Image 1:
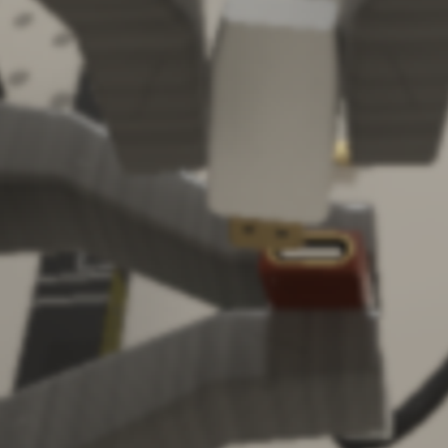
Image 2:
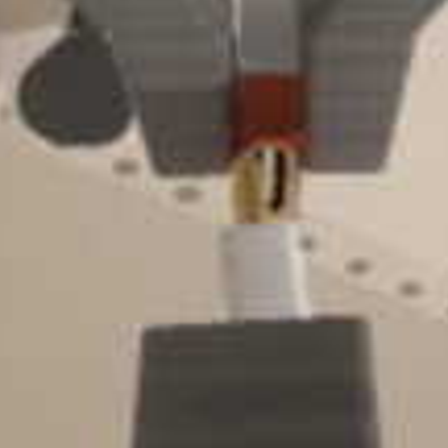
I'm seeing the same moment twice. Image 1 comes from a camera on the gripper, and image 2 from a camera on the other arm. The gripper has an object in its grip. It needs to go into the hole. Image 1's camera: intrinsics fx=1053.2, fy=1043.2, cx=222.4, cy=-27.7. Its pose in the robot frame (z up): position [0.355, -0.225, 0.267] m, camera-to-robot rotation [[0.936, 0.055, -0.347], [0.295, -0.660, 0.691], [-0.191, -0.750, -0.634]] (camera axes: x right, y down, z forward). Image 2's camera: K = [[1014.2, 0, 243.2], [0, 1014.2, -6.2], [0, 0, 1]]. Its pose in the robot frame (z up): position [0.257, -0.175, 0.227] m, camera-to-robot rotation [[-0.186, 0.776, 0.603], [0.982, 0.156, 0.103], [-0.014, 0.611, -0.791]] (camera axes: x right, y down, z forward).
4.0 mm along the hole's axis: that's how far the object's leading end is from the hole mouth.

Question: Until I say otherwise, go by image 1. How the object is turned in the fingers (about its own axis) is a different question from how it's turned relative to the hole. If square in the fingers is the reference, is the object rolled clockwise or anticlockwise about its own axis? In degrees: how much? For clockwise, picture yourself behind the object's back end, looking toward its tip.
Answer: 6° clockwise
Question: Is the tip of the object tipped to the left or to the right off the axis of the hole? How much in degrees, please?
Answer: 12° left
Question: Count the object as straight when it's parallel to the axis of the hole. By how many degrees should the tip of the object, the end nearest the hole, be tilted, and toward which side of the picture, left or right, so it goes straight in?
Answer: 12° to the right
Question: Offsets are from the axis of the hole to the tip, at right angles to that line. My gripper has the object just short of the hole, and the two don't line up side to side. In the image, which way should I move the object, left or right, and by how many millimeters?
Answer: Right, 4.7 mm
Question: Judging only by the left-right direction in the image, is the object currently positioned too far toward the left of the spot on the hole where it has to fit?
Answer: Yes
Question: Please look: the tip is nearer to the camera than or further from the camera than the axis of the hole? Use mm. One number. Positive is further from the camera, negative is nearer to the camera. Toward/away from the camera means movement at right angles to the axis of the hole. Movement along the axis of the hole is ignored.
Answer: -0.7
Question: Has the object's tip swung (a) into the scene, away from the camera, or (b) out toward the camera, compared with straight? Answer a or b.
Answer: b
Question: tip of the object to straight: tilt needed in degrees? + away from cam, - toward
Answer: +2°
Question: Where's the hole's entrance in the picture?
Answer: (309, 248)
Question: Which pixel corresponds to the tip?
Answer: (265, 242)
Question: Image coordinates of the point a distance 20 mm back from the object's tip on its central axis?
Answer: (273, 110)
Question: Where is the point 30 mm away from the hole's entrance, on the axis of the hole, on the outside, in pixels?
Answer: (267, 64)
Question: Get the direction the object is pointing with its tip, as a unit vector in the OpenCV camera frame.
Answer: [-0.02, 0.82, 0.58]
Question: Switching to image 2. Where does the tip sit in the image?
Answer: (247, 182)
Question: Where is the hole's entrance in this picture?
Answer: (269, 180)
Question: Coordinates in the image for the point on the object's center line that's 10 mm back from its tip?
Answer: (260, 295)
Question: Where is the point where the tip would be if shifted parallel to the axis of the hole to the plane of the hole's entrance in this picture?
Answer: (247, 147)
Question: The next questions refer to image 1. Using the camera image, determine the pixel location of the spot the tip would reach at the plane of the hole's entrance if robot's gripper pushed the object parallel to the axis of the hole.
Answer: (271, 263)
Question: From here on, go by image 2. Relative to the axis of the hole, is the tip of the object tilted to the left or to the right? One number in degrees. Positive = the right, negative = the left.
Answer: -5
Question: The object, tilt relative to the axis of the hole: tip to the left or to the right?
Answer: left
